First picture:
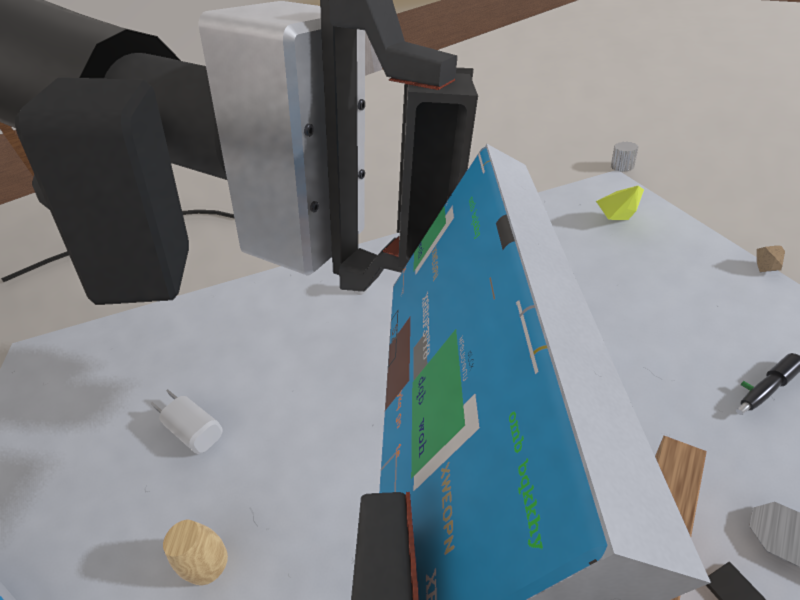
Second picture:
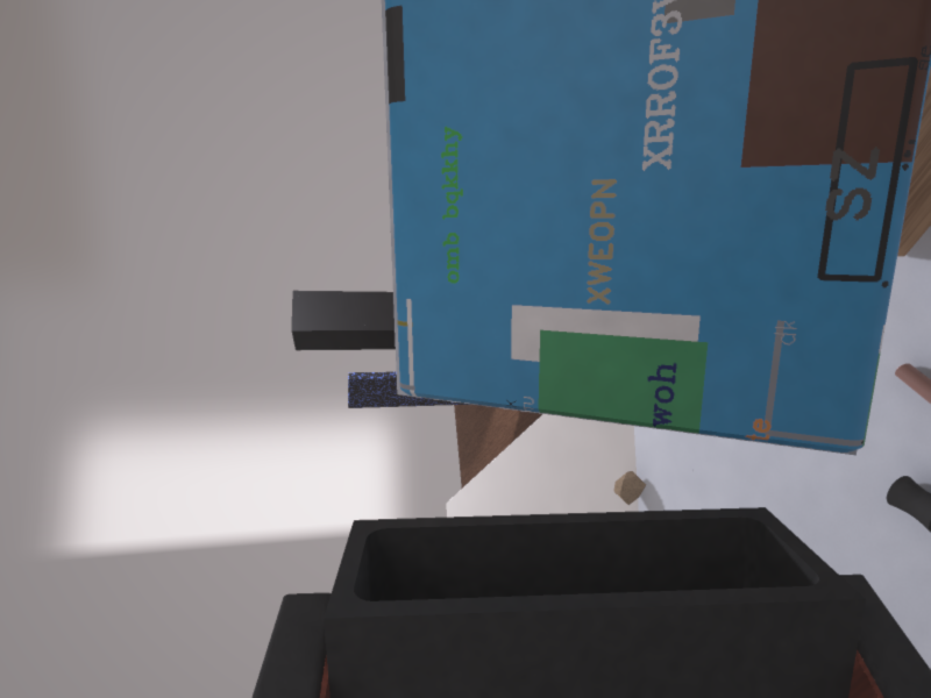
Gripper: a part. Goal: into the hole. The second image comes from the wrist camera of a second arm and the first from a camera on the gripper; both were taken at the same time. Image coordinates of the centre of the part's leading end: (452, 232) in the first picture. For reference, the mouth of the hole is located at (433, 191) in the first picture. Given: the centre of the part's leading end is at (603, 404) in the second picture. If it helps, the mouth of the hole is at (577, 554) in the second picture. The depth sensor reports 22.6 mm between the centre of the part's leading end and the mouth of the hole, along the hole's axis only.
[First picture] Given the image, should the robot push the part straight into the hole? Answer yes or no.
No. Turn the part 25° anticlockwise, as seen from its rear end. Shift the part 6 mm to the left and 6 mm nearer to the camera. Then push it straight in.
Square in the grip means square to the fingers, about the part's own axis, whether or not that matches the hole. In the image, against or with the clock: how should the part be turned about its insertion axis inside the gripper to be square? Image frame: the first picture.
against the clock
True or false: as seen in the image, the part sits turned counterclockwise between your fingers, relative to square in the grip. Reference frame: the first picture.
False
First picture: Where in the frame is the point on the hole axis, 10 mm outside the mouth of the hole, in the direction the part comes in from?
(434, 203)
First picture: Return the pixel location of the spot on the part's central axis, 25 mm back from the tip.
(457, 271)
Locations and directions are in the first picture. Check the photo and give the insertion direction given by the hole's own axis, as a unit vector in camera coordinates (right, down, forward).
[0.02, -0.62, 0.79]
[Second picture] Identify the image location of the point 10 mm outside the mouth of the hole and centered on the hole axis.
(579, 497)
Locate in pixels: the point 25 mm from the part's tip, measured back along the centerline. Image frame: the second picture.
(612, 247)
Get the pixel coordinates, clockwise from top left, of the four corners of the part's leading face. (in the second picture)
(399, 394), (438, 370), (834, 415), (861, 456)
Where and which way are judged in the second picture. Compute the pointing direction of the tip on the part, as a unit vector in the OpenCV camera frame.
[0.01, 0.97, 0.24]
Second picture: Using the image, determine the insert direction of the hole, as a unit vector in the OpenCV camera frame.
[0.01, 0.97, 0.23]
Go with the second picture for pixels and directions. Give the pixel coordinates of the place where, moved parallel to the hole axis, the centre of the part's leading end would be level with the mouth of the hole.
(598, 529)
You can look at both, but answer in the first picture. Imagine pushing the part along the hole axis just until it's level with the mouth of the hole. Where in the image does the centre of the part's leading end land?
(449, 204)
